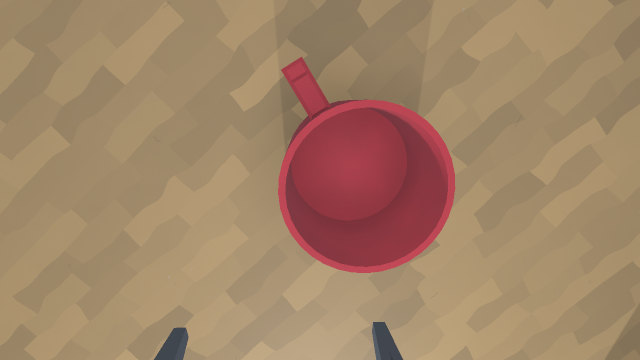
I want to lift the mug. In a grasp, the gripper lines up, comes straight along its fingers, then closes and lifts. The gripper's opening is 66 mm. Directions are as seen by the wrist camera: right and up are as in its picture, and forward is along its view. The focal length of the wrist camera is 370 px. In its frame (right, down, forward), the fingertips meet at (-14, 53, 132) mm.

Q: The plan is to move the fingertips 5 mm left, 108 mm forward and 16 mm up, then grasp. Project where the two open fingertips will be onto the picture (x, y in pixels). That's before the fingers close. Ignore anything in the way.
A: (239, 238) and (341, 236)

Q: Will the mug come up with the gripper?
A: No.
